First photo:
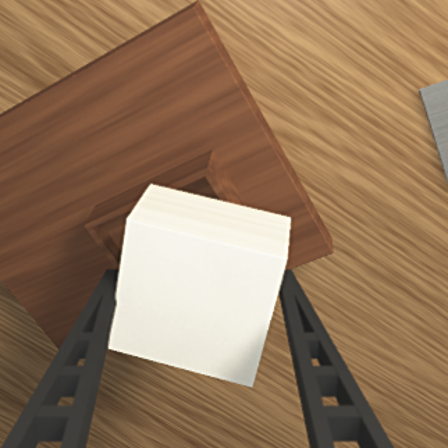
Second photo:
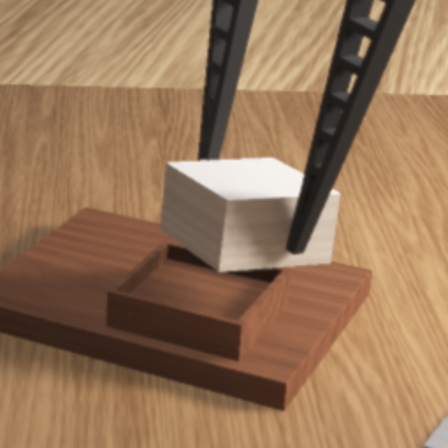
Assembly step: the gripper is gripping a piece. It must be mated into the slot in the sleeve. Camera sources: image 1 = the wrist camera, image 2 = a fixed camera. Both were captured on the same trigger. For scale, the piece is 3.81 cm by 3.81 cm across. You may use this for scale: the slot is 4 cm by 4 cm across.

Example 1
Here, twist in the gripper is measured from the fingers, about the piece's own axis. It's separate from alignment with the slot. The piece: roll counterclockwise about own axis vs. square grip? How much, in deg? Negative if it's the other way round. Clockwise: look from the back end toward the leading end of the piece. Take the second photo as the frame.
-10

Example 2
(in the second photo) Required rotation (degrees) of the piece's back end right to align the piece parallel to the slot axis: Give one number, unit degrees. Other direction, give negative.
-3

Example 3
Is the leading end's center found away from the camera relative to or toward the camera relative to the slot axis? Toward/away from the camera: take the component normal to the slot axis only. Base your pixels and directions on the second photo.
Toward

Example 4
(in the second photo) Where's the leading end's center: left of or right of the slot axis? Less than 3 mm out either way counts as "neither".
Right

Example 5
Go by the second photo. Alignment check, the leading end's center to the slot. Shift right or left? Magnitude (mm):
12.2 mm left

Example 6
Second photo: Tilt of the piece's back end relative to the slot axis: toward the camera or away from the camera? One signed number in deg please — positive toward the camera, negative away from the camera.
-6

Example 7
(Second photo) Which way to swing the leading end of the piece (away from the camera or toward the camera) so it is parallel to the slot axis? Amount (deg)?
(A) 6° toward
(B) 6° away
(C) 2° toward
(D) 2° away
B
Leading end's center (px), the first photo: (207, 261)
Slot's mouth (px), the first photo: (181, 254)
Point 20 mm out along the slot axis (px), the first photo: (169, 295)
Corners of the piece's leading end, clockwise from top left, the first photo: (150, 183), (290, 217), (259, 334), (132, 301)
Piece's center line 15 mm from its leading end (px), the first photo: (197, 291)
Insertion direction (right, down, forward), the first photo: [0.13, -0.44, 0.89]
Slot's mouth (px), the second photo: (200, 280)
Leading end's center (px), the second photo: (242, 245)
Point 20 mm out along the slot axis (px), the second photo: (204, 221)
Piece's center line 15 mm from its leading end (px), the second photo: (248, 199)
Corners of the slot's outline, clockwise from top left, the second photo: (115, 290), (167, 244), (283, 270), (237, 320)
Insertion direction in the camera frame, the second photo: [0.00, 0.93, 0.37]
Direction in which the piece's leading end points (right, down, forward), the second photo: [-0.06, 0.96, 0.28]
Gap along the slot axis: 13.8 mm
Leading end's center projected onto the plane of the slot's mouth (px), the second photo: (239, 286)
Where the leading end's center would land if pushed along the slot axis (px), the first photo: (212, 234)

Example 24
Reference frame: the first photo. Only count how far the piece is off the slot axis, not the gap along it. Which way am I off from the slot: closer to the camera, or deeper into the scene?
Closer to the camera.

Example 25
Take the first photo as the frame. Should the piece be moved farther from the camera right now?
Yes

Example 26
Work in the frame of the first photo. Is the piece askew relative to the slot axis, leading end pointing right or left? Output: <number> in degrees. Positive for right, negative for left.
4
